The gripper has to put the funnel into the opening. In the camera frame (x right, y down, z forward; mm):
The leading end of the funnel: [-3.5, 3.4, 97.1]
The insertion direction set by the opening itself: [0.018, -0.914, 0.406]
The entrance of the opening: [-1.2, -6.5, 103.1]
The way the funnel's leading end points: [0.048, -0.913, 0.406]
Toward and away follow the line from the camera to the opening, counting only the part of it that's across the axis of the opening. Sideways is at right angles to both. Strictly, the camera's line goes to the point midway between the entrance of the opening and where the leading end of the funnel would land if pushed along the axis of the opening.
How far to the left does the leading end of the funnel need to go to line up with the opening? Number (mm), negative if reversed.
-2.1

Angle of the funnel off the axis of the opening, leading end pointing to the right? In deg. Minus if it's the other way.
1.7

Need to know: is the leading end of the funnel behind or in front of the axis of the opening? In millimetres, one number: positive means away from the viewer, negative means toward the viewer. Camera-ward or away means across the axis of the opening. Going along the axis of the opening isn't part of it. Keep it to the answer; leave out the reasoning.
-1.4
